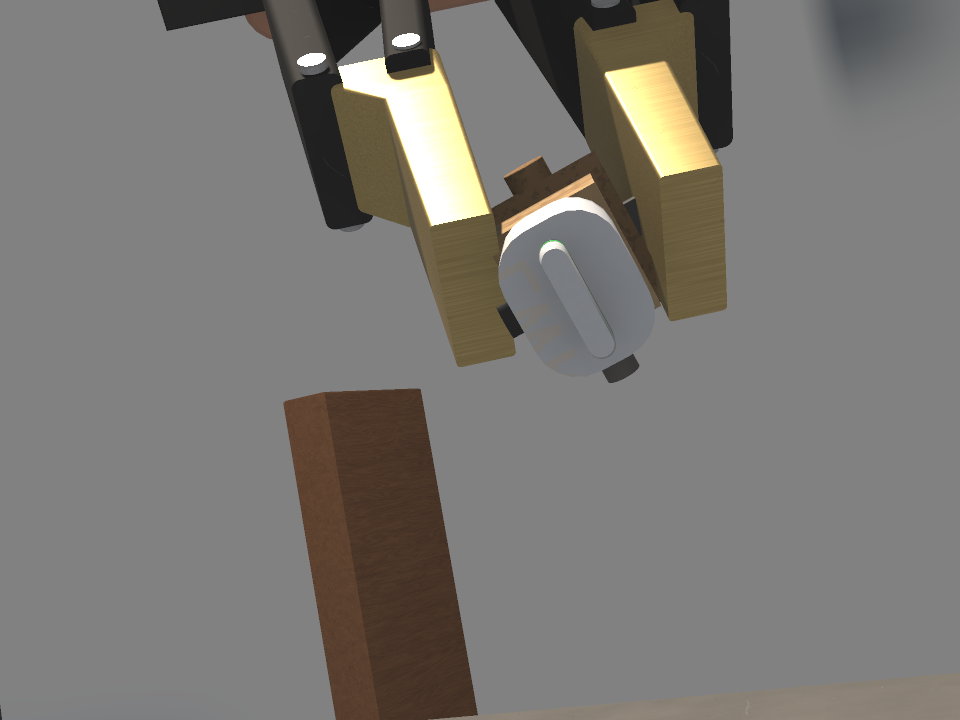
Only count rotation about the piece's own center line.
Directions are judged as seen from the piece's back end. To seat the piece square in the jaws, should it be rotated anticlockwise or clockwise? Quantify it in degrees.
18° anticlockwise
